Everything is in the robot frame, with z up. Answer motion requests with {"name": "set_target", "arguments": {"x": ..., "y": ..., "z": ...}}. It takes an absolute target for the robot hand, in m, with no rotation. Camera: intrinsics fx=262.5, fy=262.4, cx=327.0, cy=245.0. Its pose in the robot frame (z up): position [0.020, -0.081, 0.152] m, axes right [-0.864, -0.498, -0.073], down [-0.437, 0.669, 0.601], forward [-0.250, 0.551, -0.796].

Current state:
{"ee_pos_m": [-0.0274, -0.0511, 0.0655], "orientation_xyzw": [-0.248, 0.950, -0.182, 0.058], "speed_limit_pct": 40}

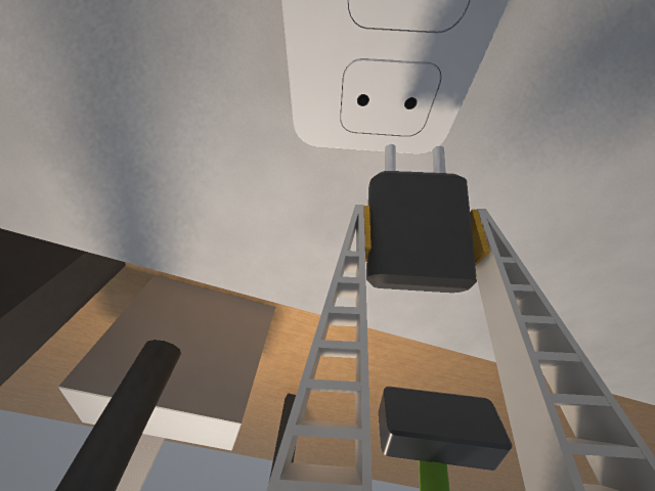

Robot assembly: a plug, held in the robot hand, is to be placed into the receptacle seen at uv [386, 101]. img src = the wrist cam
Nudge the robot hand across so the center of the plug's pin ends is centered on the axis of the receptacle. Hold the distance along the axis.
{"name": "set_target", "arguments": {"x": -0.0117, "y": -0.0539, "z": 0.0690}}
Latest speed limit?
40%
